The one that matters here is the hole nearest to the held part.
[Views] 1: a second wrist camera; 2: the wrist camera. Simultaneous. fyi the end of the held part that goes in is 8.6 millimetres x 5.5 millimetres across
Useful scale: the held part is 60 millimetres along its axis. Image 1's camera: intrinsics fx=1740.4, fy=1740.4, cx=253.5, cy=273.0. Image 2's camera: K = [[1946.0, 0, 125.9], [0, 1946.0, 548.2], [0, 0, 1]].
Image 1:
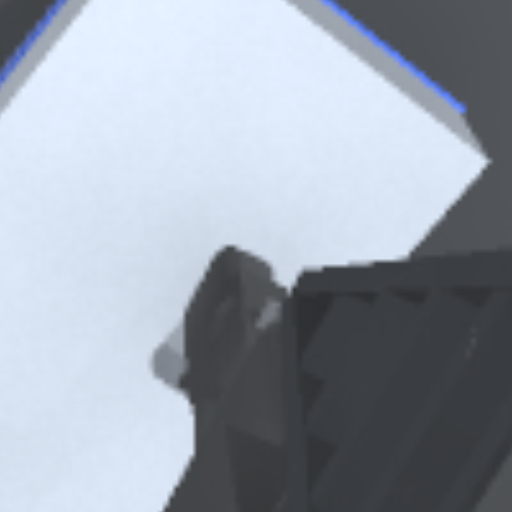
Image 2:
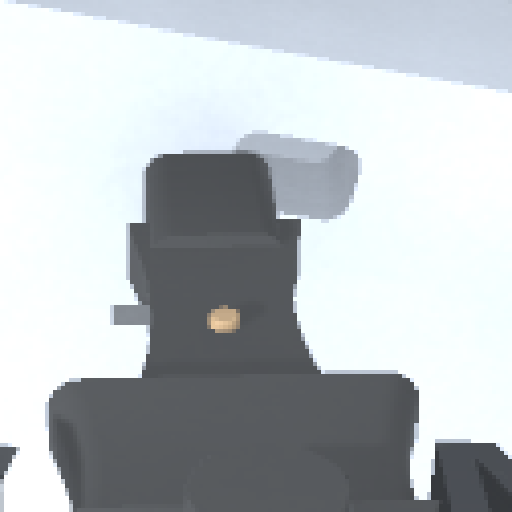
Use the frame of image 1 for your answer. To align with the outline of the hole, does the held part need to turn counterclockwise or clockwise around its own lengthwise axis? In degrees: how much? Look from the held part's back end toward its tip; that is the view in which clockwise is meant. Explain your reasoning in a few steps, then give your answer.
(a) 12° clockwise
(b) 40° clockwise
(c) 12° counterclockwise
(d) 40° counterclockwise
Across its tip, its midline runs from (200, 282) to (255, 306)
Matched to the hole, that would run from (204, 277) to (251, 311)
So it's rolled about 12° counterclockwise
Answer: a
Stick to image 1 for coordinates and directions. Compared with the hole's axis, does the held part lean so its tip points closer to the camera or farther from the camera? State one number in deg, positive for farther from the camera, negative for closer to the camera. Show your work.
Tip at (228, 294)
30 mm back along its center line: (246, 457)
If it were straight, that would be at (243, 451)
The difference has a component of 6.1 px farther from the camera
At about 12.88 px/mm, that's 6.1 / 12.88 = 0.5 mm
Its back end leans asin(0.5 / 30) = 1° that way, so its tip points closer to the camera
Answer: -1
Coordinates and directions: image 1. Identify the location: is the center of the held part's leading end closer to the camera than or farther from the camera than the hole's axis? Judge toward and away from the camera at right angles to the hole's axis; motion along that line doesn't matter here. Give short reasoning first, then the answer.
Image 1: tip at (228, 294), hole at (199, 348)
Image 2: tip at (206, 187), hole at (292, 177)
Let g be the gap along the axis, d the offset away from image 1's camera, and s the offset to the right in image 1
s ≈ 2.8 mm
In image 1 it looks -4.5 mm out along the axis: 0.39 g + 0.92 d - 0.02 s = -4.5
In image 2 it looks -0.3 mm out along the axis: 0.47 g - 0.3 d - 0.83 s = -0.3
Solving: g = 1.0 mm, d = -5.2 mm
Answer: Closer
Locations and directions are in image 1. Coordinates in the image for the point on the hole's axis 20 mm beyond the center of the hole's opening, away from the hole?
(204, 451)
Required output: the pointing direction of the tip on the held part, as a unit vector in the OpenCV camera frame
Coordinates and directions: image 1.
[-0.06, -0.37, 0.93]
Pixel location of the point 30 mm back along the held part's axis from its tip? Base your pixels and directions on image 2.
(233, 432)
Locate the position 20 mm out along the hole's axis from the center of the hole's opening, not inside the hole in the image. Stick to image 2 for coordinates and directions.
(317, 330)
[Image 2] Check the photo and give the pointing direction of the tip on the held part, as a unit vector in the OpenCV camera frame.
[-0.02, -0.61, 0.79]
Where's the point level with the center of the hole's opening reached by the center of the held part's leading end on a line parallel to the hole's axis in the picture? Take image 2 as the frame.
(206, 181)
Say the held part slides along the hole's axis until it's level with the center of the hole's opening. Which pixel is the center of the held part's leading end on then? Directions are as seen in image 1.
(227, 290)
